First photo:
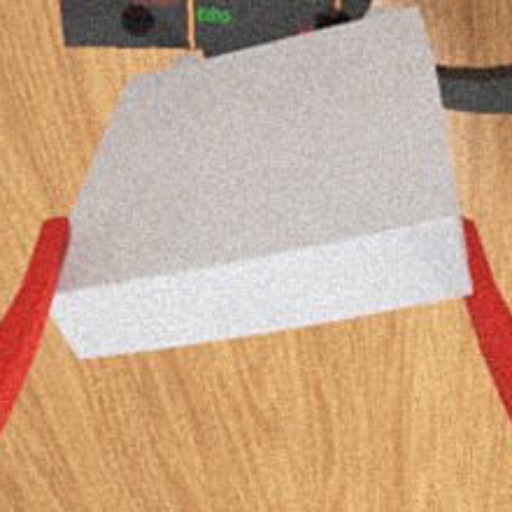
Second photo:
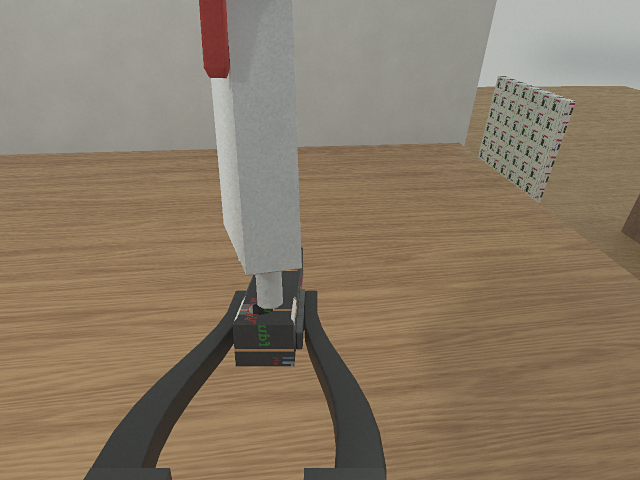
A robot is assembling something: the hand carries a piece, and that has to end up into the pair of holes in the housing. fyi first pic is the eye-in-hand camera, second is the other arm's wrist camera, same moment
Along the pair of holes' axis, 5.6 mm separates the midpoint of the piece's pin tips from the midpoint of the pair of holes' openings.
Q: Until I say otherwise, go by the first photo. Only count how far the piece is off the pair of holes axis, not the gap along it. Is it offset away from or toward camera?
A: Away

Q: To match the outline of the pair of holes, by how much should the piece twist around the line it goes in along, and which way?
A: Clockwise, 18°.

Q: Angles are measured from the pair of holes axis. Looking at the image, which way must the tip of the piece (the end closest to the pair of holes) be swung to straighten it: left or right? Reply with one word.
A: left

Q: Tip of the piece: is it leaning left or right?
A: Right.

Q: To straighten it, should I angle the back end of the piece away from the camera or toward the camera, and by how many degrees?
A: Toward the camera, 2 degrees

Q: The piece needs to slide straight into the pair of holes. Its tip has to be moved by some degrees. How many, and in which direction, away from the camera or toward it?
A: 2 degrees, away from the camera.

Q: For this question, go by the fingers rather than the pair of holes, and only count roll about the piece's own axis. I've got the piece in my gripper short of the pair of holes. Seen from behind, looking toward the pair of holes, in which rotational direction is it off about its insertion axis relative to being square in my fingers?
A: Counter-clockwise

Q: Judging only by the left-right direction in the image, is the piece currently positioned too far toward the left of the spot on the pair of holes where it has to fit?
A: No

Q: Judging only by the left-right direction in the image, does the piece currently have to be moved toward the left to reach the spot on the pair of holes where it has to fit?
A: Yes
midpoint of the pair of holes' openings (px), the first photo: [234, 22]
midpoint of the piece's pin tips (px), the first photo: [283, 44]
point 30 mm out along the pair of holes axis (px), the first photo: [223, 84]
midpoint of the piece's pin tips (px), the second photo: [257, 279]
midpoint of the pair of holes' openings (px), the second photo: [269, 280]
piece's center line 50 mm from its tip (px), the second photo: [247, 132]
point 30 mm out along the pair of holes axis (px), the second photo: [266, 204]
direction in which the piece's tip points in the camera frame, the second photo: [0.02, 0.96, 0.26]
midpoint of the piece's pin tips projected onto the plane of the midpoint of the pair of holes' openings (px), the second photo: [258, 293]
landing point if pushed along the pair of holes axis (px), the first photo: [283, 33]
